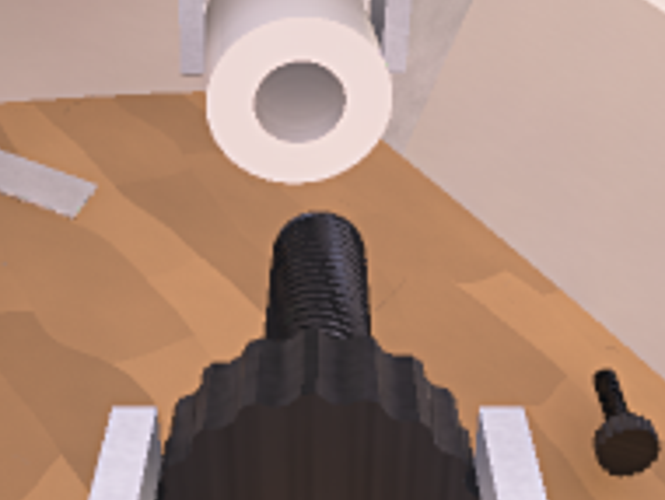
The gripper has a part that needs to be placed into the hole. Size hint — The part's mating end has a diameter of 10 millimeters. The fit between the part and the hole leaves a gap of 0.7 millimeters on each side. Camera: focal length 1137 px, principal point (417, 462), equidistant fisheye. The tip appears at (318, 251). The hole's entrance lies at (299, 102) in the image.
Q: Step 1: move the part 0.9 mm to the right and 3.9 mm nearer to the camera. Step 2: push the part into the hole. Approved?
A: No. Swing the part's tail end 5 deg to the right and 8 deg further from the camera, pivoting on its tip. Then make that move, and push it straight in.
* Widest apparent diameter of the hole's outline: 92 px
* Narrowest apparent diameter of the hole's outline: 81 px
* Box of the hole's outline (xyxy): [254, 61, 345, 143]
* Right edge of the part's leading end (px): (363, 244)
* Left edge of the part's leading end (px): (274, 258)
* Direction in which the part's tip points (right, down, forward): [-0.07, -0.60, 0.80]
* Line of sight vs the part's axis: 26 deg
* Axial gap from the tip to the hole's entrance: 28.0 mm
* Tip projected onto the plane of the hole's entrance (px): (297, 131)
